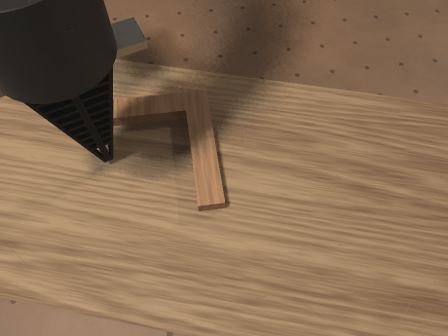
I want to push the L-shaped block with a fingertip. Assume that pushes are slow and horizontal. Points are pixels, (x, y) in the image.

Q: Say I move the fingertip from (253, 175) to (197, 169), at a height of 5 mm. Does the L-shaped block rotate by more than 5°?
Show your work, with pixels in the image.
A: In the image, it goes mostly left.
The center of mass is at (172, 129).
The push's line passes below the center of mass.
Pushing left, below the center of mass, turns it clockwise.
Answer: Yes.
